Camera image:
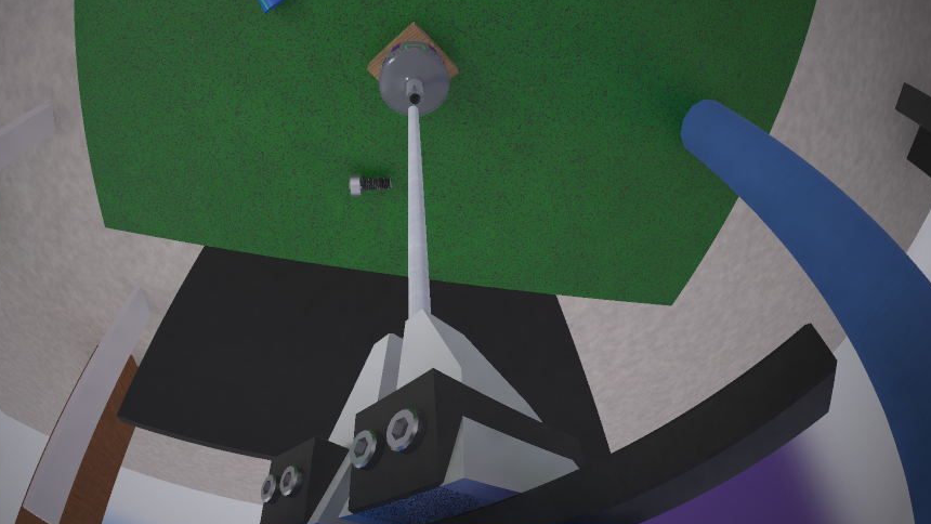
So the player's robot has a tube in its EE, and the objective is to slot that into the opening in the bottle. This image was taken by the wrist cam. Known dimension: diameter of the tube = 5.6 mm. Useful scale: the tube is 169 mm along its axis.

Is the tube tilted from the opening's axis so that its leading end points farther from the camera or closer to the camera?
closer
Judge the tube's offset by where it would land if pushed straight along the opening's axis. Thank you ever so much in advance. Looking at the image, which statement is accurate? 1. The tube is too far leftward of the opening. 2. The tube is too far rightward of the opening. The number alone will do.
1
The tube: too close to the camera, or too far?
Too close
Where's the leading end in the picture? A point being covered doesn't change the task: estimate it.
[413, 110]
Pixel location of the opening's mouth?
[415, 98]
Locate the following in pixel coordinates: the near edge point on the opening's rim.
[414, 93]
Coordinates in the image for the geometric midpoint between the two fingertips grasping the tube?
[418, 337]
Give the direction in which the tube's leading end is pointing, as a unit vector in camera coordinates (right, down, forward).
[-0.01, -0.60, 0.80]
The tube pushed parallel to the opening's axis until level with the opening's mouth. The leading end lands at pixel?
[412, 96]
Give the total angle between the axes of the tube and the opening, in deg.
1.6°
